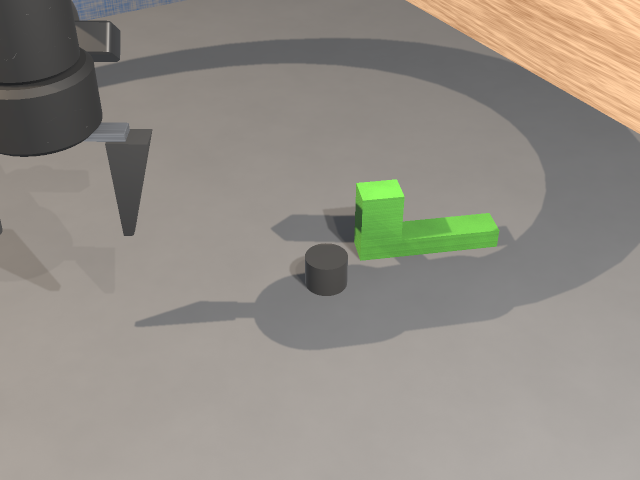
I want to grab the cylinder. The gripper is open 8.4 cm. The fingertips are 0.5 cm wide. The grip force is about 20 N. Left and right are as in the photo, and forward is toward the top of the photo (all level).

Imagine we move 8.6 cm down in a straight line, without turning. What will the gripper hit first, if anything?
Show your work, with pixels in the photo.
Path of the gripper's tip: (63, 233) to (83, 326)
Height above the table: 10.2 cm to 1.5 cm
Nothing is in the way.
Answer: Nothing
